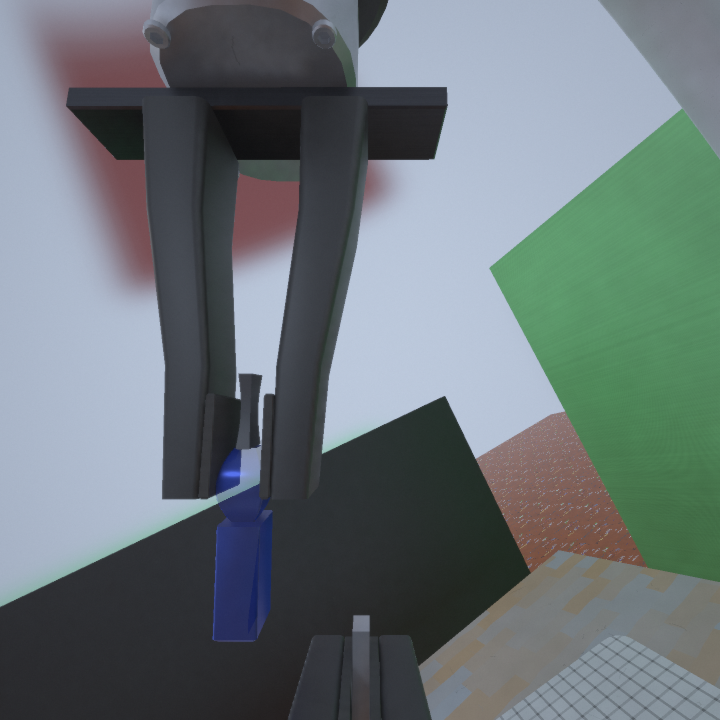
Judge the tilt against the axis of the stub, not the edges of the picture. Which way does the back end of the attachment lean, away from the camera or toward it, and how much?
Toward the camera, 3 degrees.
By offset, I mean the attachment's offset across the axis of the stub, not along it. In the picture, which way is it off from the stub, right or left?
left
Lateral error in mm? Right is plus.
-24.3 mm
